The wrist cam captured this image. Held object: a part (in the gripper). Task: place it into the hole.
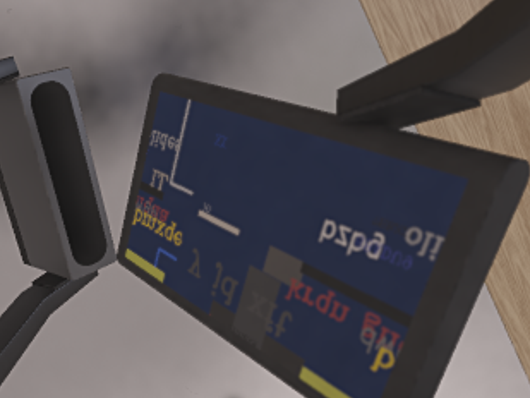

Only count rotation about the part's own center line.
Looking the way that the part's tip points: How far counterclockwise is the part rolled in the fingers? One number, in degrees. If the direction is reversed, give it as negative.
2
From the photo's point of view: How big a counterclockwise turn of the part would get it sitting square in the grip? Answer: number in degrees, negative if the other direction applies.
-2
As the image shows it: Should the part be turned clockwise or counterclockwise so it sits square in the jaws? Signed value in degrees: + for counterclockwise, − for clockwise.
-2
